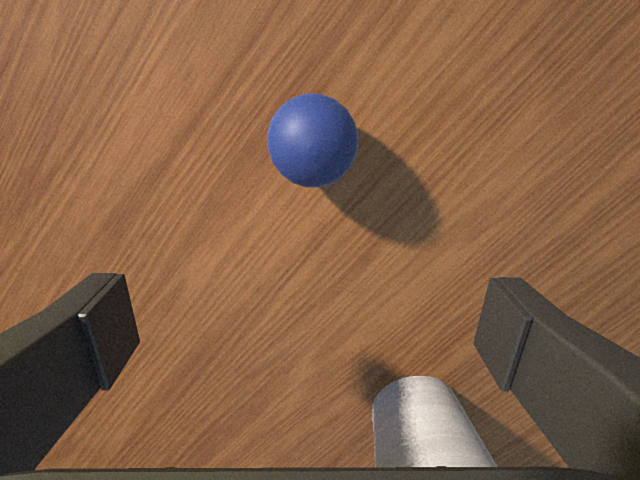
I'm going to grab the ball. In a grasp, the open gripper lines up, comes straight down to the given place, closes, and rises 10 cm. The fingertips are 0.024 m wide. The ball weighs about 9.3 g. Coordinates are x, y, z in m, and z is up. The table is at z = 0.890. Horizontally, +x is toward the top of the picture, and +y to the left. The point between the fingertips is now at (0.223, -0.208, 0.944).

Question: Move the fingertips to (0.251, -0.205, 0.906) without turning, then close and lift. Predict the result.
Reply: It's held firmly, and lifts cleanly.

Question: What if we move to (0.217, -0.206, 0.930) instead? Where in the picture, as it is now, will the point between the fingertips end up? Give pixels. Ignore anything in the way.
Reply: (303, 300)
